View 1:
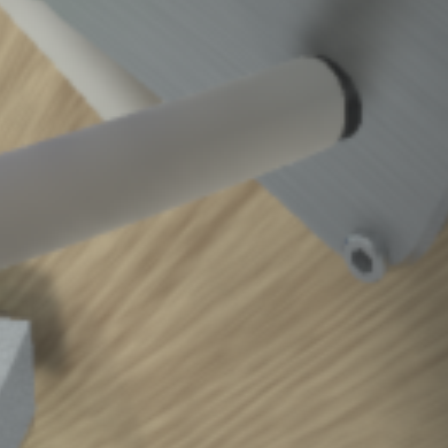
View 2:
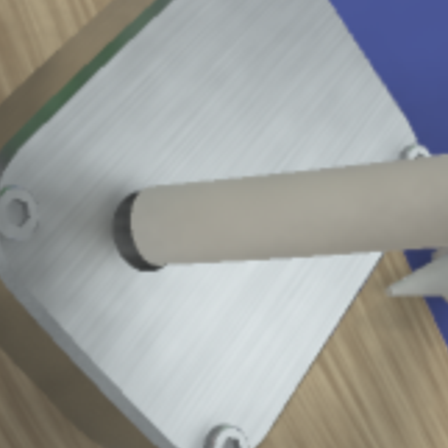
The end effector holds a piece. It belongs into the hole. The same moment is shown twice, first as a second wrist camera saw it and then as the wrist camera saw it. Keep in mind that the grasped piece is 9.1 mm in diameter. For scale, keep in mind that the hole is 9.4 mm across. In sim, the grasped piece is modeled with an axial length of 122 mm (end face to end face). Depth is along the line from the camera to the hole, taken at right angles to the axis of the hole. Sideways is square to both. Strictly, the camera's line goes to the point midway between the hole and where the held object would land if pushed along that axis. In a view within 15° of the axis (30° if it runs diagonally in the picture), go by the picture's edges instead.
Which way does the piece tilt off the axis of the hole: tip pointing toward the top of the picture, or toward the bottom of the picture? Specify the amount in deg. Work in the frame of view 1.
17° down
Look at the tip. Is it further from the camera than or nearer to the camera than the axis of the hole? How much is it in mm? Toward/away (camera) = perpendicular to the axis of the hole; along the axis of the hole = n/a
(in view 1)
0.4 mm further
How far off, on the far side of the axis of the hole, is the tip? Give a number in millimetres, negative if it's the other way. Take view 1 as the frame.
0.4
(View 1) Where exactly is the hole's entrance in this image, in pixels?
(326, 97)
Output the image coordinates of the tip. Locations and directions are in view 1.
(313, 103)
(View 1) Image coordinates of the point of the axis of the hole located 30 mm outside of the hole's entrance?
(159, 272)
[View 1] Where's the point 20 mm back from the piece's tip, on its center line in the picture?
(186, 149)
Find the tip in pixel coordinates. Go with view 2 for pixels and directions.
(155, 225)
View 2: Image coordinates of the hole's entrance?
(146, 231)
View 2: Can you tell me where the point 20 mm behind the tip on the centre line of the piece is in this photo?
(301, 214)
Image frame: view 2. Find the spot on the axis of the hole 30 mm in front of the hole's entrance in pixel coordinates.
(311, 216)
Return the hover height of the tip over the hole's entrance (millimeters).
1.6
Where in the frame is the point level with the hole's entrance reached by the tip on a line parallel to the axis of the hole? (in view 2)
(148, 226)
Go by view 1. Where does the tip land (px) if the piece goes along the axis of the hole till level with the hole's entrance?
(320, 94)
